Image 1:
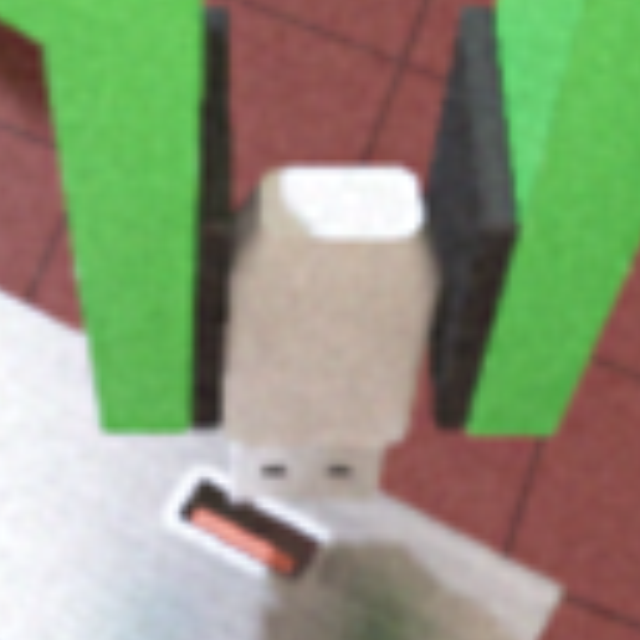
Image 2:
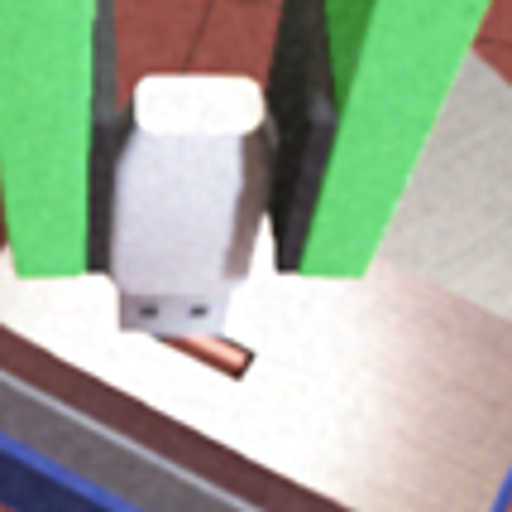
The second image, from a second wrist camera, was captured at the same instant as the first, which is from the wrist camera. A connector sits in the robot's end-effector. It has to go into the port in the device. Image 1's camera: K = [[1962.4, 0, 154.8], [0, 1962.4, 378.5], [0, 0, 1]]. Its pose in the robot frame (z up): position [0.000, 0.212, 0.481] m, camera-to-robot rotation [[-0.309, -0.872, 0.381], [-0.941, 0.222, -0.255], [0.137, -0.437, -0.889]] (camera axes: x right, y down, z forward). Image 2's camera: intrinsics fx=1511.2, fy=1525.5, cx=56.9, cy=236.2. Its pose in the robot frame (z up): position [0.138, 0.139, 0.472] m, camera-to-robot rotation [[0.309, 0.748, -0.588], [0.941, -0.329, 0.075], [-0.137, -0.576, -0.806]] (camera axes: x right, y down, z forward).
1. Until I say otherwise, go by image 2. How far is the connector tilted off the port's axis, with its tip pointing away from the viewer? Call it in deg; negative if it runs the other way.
0

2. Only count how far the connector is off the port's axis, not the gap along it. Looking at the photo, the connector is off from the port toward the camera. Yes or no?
Yes

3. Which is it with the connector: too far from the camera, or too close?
Too close to the camera, 1.5 mm.

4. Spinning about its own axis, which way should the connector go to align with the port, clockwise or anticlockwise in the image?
It should go clockwise.

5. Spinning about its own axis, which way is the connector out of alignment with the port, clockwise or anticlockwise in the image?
It's out anticlockwise.

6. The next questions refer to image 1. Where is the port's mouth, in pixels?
(248,528)

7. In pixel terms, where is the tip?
(301,478)

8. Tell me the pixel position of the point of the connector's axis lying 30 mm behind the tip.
(328,279)

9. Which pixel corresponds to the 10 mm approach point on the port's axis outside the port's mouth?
(255,475)

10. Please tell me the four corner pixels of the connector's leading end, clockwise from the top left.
(229,455), (371,455), (374,502), (230,502)

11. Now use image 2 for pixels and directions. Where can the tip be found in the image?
(169,318)

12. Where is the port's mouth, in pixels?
(201,344)

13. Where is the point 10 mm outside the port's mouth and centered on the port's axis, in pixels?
(207,300)

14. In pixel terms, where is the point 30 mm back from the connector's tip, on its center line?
(190,163)

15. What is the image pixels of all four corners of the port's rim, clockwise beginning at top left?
(164,302), (261,352), (240,386), (143,336)

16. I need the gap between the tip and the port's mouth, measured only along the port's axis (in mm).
7.8 mm

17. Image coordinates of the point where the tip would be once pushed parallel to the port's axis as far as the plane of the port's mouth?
(166,351)

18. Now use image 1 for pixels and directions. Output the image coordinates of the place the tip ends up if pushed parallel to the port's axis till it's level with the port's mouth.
(293,519)
